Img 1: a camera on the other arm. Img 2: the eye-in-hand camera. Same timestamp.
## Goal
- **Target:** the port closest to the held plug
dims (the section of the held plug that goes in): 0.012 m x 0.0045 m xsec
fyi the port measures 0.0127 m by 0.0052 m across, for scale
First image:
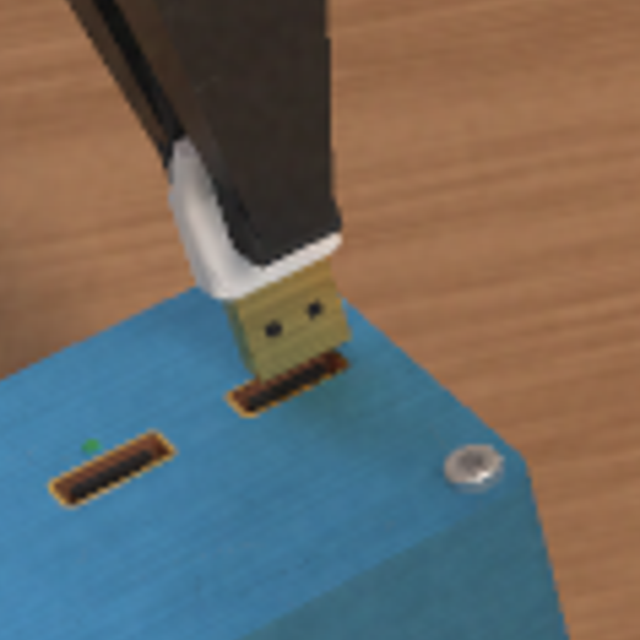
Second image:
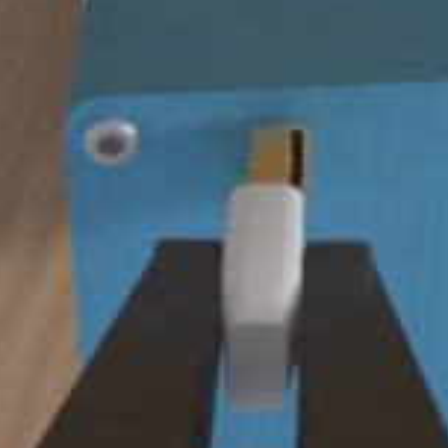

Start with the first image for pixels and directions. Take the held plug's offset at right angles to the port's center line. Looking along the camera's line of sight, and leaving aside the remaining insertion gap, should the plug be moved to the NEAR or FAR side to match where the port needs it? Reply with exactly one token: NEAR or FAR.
NEAR
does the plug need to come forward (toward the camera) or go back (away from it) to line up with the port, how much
forward, 2.1 mm
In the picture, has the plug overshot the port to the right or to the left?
It has overshot to the right.
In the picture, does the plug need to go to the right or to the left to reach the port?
It needs to go to the left.
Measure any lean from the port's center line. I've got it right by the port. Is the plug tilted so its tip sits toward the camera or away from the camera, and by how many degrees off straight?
Tip toward the camera, 5°
